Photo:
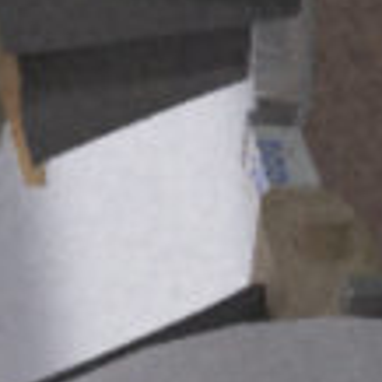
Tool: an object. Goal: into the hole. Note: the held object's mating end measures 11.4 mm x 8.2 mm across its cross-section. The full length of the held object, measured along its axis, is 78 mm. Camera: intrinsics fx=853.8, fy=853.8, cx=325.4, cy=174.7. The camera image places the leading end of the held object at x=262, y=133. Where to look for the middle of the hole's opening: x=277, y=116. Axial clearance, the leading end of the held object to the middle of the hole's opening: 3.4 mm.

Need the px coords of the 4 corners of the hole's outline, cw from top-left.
x=260, y=99, x=301, y=103, x=293, y=133, x=254, y=129

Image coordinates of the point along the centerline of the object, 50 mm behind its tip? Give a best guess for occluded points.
x=312, y=285

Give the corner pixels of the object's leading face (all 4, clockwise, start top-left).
x=246, y=109, x=283, y=110, x=277, y=156, x=240, y=155

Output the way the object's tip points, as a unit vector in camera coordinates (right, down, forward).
[-0.22, -0.52, 0.82]

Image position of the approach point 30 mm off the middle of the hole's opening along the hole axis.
x=269, y=249

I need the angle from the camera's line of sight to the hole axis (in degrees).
57°

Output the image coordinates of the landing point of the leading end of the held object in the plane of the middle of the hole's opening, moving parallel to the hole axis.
x=263, y=119

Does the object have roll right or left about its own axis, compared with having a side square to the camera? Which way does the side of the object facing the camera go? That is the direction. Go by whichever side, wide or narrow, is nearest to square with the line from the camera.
right

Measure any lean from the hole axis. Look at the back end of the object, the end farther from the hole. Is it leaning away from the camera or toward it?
Toward it

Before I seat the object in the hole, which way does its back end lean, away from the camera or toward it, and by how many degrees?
Toward the camera, by 30 degrees.

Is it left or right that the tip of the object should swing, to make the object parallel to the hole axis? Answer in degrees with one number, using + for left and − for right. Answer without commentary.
-11

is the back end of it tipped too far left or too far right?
right

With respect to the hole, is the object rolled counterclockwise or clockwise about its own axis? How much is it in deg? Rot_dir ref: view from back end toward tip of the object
Can't tell exactly from this view: probably between 22° clockwise and 6° counterclockwise. A closer look or another angle would help.

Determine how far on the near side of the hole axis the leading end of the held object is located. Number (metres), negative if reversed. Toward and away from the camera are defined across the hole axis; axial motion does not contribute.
-0.0015

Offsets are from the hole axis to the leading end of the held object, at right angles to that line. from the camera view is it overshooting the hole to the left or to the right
to the left

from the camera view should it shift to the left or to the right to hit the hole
to the right

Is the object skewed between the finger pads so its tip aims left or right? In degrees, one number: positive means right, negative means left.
-13

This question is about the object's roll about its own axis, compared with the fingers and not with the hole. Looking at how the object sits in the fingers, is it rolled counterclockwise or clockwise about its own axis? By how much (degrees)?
Can't tell exactly from this view: somewhere between 23° clockwise and 4° counterclockwise. I'd look again from closer, or from another side.
